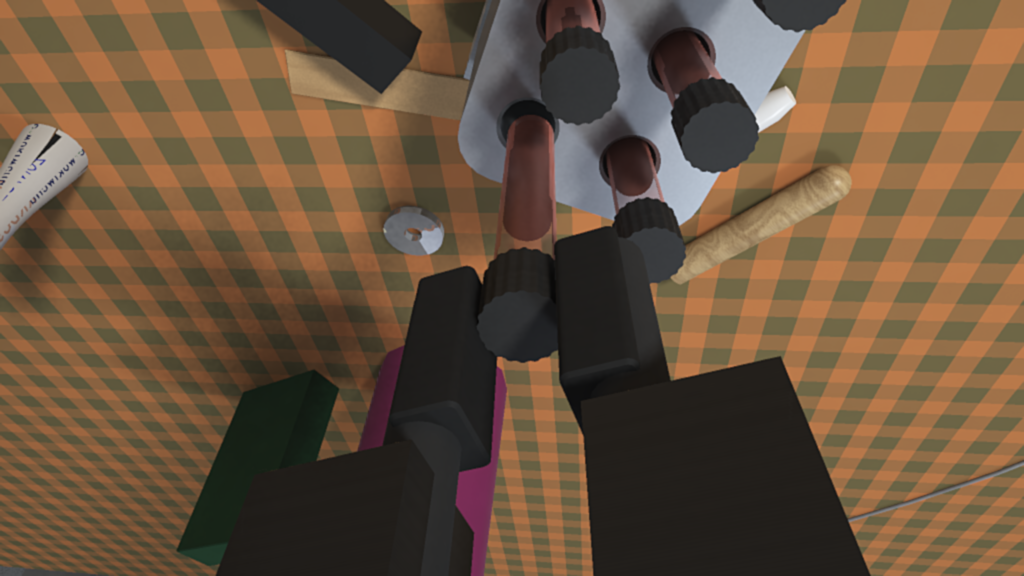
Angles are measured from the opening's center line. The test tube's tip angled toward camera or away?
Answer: away
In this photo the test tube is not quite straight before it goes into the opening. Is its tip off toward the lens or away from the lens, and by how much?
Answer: Away from the lens, 2°
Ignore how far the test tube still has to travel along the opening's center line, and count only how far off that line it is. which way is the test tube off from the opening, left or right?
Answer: right
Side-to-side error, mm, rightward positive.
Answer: 1 mm
